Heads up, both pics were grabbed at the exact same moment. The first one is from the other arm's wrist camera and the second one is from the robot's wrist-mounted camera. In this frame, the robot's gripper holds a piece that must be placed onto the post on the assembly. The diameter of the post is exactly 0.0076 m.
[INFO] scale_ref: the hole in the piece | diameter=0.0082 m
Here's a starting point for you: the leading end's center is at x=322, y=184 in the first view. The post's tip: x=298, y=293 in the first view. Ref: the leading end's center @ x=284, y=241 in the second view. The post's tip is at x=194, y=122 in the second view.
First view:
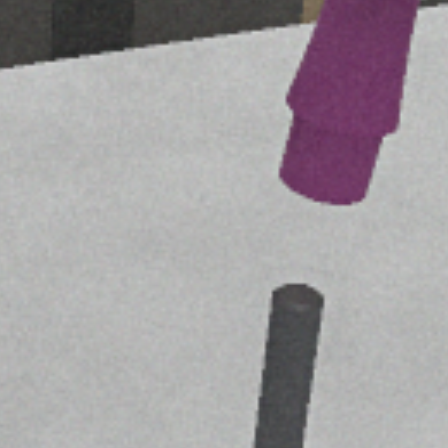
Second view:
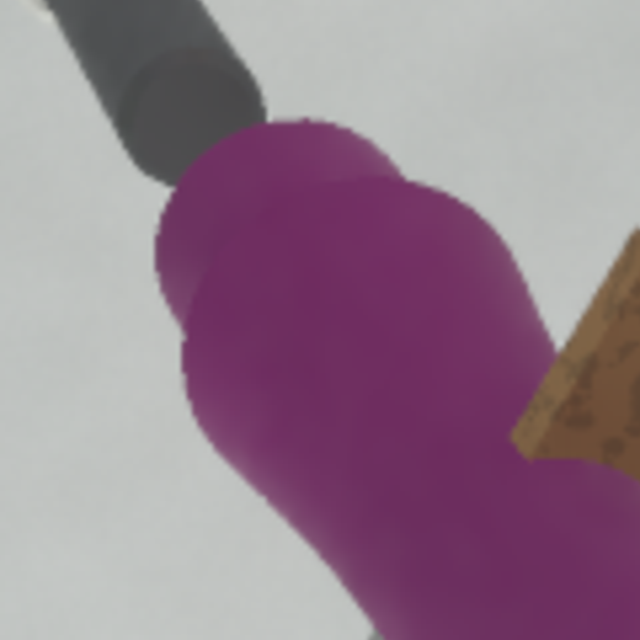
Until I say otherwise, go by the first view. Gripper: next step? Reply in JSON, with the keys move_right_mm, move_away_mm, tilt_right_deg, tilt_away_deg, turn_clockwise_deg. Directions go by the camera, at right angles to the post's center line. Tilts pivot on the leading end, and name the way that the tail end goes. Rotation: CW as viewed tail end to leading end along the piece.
{"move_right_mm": -1.3, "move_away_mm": -0.1, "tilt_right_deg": -7, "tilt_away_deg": 1, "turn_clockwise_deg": 0}
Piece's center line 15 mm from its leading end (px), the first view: x=349, y=85
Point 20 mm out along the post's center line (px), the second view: x=271, y=247
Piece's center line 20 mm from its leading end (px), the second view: x=421, y=433
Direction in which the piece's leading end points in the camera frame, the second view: [-0.09, -0.27, 0.96]
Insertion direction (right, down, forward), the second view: [0.00, -0.18, 0.98]
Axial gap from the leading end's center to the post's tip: 17.3 mm
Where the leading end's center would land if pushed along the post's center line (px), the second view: x=216, y=133
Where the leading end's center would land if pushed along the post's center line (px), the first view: x=307, y=294
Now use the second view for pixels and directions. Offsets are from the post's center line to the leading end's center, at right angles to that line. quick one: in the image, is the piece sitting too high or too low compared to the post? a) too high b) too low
b
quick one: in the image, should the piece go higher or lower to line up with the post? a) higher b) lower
a
